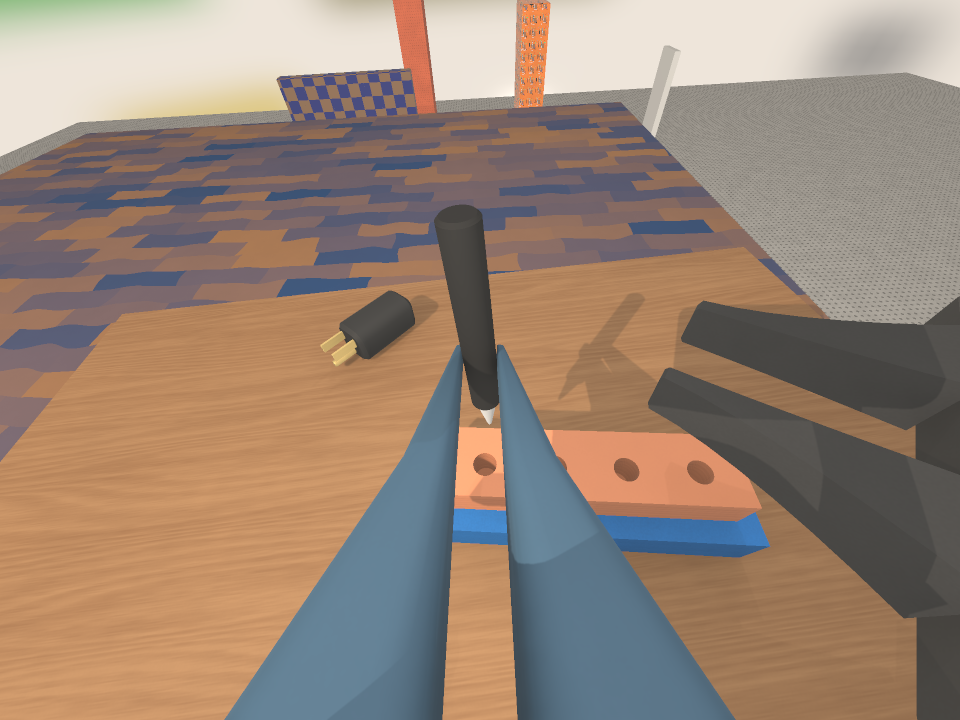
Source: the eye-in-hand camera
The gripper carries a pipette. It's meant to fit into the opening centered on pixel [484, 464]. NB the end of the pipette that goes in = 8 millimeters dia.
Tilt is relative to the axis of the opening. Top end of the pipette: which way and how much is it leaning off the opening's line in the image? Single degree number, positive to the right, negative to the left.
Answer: -3°
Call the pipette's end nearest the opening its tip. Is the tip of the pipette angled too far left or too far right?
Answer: Too far right
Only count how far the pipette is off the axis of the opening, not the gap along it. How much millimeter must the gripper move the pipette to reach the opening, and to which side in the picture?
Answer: 3 mm to the left
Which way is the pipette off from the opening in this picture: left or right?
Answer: right
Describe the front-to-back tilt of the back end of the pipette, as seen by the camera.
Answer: Leaning away from the camera
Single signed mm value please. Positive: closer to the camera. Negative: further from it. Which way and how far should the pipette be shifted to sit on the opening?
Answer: 11
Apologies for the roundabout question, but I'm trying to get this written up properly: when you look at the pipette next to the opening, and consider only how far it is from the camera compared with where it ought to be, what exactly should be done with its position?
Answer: Move it closer to the camera
